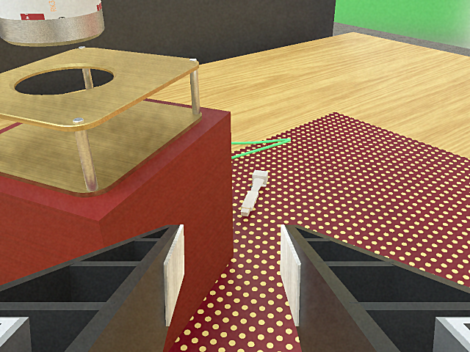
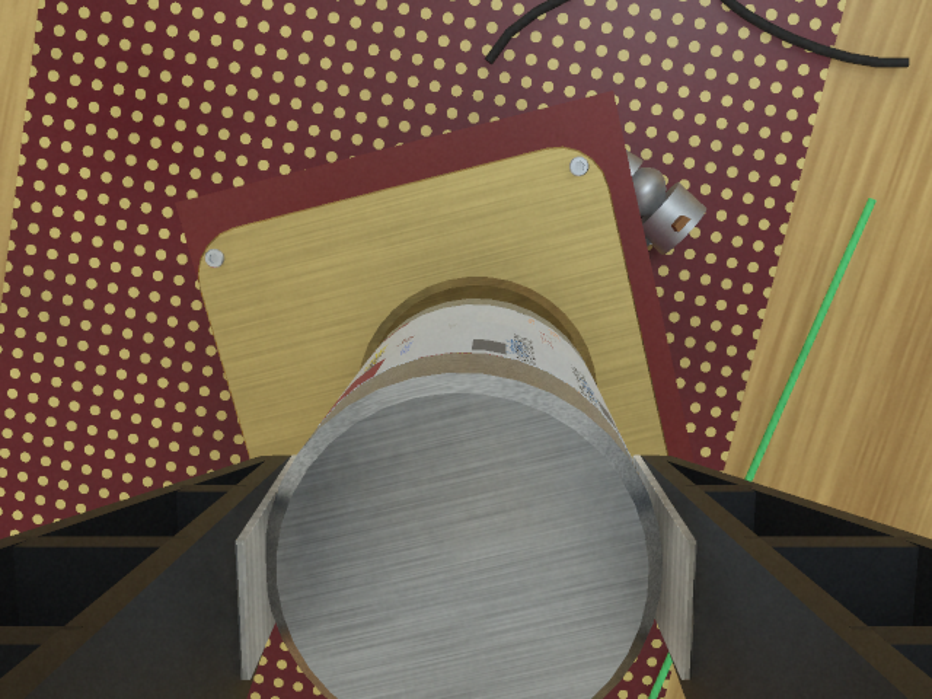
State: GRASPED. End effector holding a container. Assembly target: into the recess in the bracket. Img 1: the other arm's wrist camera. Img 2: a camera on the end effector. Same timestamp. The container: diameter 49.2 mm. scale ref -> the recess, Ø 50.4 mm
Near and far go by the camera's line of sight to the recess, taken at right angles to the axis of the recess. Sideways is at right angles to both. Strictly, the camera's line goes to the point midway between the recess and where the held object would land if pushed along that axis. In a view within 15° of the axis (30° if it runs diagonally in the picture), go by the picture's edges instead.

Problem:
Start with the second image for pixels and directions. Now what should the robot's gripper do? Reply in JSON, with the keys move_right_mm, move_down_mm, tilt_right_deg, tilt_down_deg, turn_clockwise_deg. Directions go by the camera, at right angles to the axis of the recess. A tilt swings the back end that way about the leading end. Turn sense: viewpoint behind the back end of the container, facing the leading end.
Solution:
{"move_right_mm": 0.0, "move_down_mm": 0.4, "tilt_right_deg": 1, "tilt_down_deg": 0, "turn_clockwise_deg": 0}

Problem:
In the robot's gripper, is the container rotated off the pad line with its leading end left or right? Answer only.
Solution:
right
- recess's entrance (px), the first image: (64, 77)
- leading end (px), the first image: (54, 35)
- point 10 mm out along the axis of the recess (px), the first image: (60, 58)
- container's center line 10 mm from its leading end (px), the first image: (50, 14)
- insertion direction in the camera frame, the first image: [0.02, 0.86, 0.51]
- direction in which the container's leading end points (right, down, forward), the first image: [0.00, 0.86, 0.52]
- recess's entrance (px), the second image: (477, 396)
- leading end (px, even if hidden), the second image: (476, 417)
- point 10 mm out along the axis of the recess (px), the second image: (476, 406)
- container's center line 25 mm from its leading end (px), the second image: (473, 450)
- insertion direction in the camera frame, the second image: [0.02, -0.17, 0.99]
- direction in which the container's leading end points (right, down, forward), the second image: [0.03, -0.17, 0.99]
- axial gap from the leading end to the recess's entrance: 21.9 mm
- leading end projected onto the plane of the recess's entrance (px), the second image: (477, 394)
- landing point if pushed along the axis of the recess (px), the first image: (64, 77)
